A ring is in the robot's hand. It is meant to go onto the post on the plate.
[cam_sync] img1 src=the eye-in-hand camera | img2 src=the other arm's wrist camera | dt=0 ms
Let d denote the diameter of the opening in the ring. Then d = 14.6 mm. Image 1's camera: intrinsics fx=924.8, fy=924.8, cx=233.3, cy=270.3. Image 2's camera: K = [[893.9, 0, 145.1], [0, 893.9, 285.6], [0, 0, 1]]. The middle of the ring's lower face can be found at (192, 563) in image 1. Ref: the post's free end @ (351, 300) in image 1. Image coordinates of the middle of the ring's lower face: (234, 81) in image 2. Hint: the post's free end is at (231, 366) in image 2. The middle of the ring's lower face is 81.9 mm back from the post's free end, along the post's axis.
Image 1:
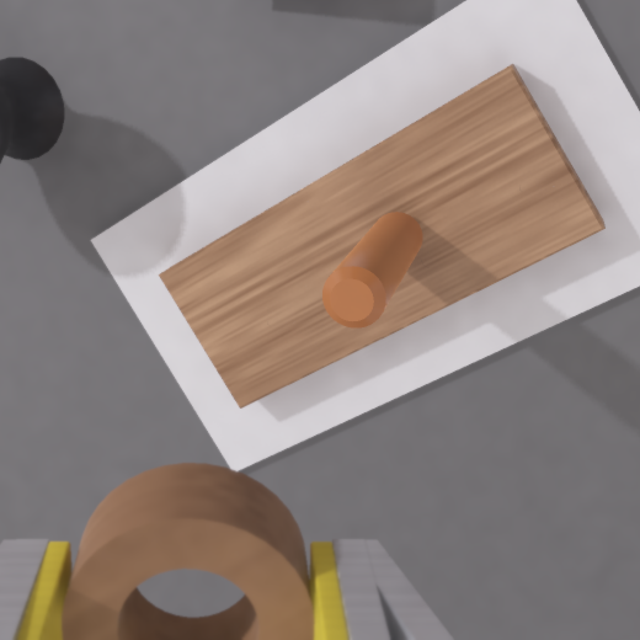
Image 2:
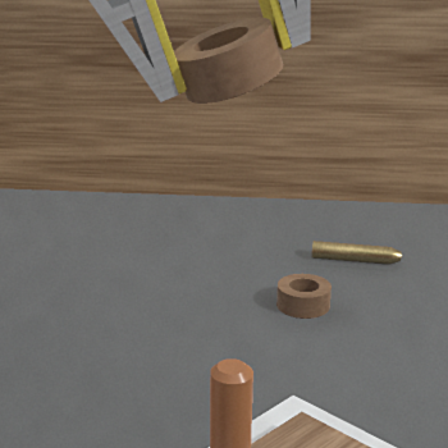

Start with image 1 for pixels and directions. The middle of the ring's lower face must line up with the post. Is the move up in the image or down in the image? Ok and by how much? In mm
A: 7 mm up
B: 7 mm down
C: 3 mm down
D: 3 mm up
A
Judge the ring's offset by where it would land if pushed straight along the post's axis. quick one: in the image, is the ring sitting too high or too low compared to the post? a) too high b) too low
b
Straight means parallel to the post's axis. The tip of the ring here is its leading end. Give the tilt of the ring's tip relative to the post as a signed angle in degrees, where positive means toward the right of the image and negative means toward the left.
-18.6°
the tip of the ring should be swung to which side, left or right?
right
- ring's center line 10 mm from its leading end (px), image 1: (188, 619)
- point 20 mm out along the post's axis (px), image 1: (328, 332)
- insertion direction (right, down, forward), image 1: [0.32, -0.25, 0.91]
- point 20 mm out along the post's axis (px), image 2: (232, 306)
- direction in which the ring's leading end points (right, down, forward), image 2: [0.34, 0.82, 0.45]
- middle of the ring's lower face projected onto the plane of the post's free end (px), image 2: (230, 352)
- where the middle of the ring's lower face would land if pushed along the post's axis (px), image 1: (343, 336)
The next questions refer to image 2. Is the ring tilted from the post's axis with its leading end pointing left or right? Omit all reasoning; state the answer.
right
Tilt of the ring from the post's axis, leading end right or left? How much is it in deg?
right, 18.3°
